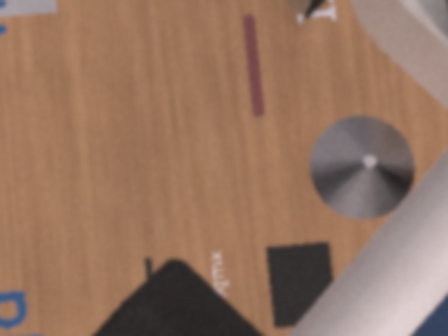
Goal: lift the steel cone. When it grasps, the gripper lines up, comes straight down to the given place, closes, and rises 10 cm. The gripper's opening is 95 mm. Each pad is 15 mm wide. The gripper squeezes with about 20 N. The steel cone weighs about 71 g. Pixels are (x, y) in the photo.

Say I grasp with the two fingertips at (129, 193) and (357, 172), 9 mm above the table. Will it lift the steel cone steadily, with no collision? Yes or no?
No
